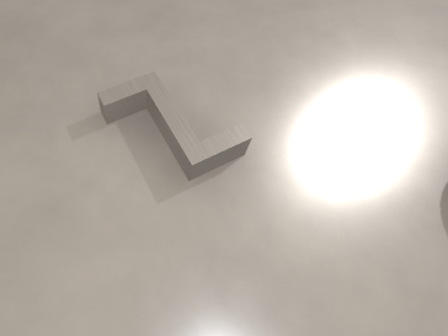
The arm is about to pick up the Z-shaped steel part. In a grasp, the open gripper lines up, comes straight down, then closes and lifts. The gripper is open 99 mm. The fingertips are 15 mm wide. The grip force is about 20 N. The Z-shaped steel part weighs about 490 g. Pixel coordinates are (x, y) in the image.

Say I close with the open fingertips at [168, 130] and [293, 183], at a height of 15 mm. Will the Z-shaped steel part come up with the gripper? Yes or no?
No
